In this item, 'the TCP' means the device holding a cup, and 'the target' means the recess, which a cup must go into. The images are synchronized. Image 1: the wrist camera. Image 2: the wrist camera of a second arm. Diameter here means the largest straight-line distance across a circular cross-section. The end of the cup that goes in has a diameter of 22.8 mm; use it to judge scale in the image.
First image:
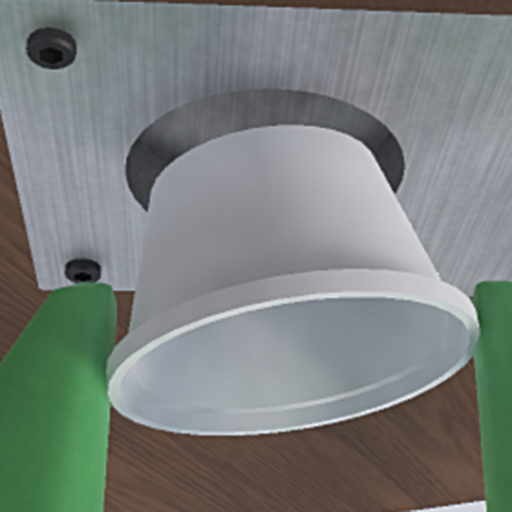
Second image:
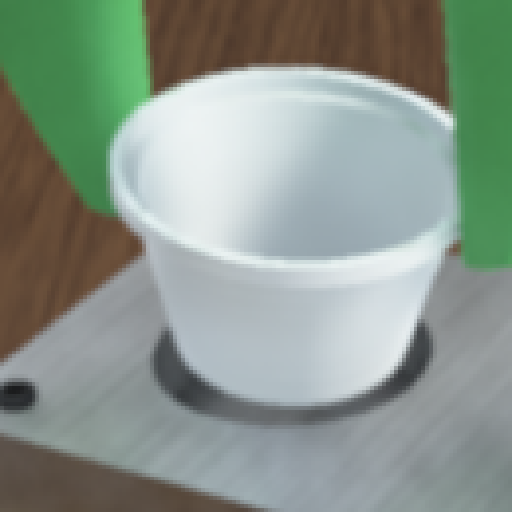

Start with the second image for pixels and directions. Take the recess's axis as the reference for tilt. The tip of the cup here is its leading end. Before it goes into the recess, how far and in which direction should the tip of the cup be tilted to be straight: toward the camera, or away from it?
6° toward the camera
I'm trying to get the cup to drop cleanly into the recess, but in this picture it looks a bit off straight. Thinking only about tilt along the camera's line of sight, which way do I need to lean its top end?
Away from the camera
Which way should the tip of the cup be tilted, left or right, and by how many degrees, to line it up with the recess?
Right, 5 degrees
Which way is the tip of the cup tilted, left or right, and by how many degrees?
Left, 5 degrees
